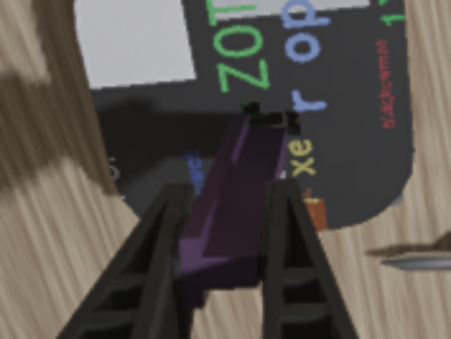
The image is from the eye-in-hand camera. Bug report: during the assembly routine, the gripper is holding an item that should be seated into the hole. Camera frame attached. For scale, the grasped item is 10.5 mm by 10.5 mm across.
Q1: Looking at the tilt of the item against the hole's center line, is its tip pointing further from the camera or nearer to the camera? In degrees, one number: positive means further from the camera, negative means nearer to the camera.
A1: 16
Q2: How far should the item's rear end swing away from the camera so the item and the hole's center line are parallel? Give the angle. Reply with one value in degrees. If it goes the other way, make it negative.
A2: 16
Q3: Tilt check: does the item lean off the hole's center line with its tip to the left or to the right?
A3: right
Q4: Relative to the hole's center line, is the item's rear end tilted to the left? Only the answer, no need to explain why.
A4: yes
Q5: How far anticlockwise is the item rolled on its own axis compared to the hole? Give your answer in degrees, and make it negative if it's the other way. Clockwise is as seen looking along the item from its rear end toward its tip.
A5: -4
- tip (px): (261, 139)
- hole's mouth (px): (271, 125)
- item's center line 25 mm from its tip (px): (247, 182)
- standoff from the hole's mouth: 2.8 mm
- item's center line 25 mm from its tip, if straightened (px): (253, 217)
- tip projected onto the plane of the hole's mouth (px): (261, 131)
